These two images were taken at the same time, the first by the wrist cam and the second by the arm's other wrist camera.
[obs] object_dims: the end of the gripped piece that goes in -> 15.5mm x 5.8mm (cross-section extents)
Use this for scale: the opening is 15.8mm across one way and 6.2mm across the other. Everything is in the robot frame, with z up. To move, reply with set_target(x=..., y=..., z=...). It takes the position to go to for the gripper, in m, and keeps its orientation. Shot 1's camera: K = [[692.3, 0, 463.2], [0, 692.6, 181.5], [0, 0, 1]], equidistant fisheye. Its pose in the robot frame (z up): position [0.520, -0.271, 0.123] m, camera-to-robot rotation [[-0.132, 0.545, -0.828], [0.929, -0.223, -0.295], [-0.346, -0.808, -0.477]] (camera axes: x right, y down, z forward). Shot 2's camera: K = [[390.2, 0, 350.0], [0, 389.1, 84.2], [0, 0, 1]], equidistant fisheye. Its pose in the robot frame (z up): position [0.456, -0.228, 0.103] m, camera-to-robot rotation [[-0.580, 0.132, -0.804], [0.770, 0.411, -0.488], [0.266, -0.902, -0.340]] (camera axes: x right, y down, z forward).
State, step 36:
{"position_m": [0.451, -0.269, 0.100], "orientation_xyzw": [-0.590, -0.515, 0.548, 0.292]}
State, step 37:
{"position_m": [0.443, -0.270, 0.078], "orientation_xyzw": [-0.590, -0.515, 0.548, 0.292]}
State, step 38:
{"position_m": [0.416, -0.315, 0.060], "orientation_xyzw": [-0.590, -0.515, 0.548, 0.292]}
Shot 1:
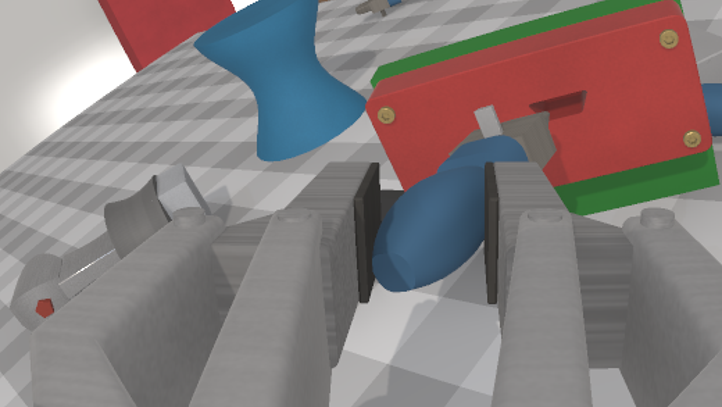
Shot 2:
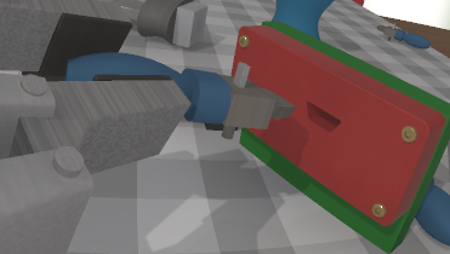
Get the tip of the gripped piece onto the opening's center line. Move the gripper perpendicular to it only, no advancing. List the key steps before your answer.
Now at [0.416, -0.315, 0.060]
Move by [0.000, 0.006, -0.004]
x: 0.416 + 0.000 = 0.416
y: -0.315 + 0.006 = -0.309
z: 0.060 - 0.004 = 0.056
Answer: set_target(x=0.416, y=-0.309, z=0.056)

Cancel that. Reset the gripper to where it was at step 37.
set_target(x=0.443, y=-0.270, z=0.078)
